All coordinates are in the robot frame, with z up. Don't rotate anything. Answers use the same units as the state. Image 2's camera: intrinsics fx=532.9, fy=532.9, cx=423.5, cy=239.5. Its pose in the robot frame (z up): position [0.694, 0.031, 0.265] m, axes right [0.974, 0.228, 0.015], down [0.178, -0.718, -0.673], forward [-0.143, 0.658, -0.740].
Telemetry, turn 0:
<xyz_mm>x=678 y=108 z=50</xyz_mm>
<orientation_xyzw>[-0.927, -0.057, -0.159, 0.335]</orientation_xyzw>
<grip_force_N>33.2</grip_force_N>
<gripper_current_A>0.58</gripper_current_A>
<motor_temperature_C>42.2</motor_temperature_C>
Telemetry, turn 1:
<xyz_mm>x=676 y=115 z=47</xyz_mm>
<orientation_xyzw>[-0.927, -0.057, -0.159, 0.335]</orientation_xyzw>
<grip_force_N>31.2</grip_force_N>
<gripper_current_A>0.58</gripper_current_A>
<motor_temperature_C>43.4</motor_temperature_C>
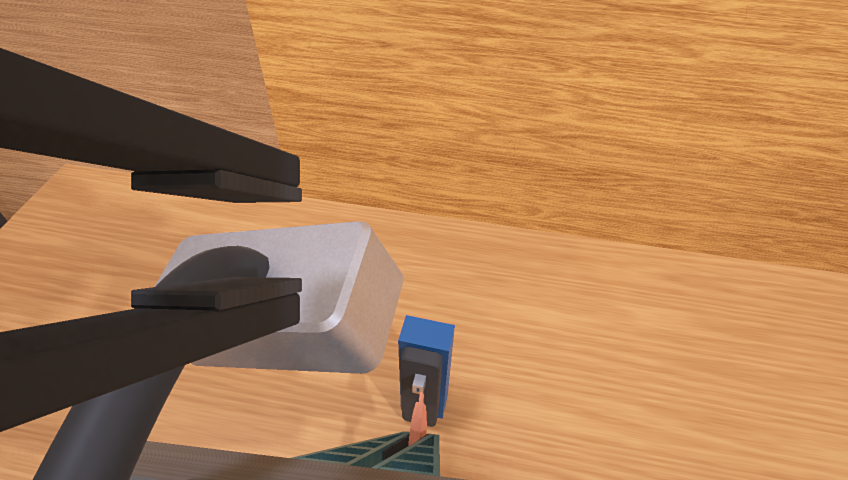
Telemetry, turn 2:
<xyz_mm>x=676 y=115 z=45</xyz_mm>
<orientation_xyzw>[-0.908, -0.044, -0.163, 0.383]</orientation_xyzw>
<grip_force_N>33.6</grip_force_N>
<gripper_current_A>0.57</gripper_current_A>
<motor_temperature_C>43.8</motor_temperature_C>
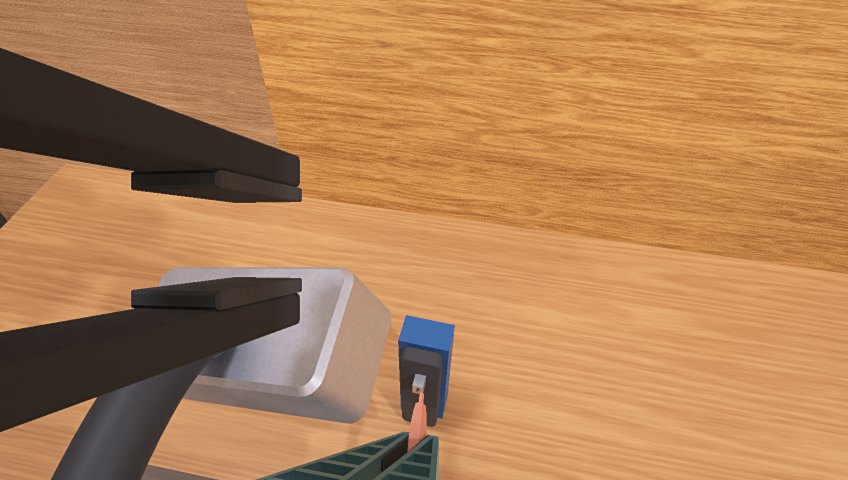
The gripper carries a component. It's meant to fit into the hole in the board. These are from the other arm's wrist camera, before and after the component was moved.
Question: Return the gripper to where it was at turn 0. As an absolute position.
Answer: x=678 y=108 z=50
